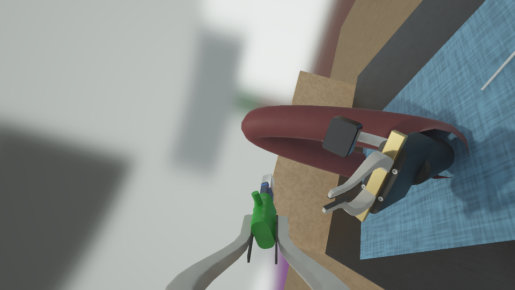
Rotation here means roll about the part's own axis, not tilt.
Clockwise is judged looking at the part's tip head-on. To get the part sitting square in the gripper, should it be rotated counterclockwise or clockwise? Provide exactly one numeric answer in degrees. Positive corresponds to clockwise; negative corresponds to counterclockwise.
-19
